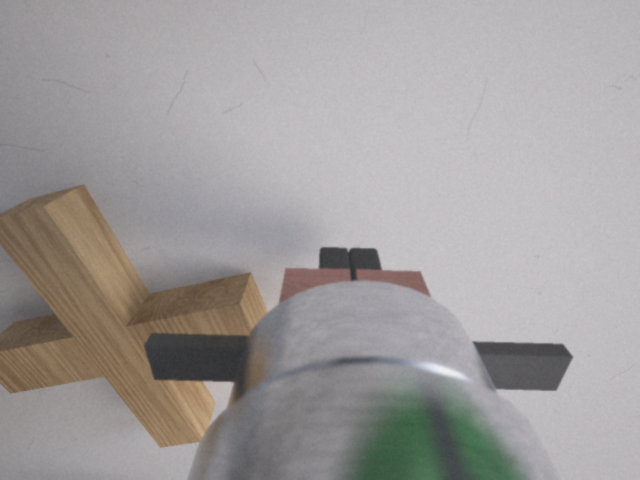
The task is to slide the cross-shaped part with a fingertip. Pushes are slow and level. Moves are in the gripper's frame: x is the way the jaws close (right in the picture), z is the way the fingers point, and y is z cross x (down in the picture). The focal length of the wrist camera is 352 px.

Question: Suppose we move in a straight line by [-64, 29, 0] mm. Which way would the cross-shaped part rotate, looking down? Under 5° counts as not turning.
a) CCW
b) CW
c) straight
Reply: c
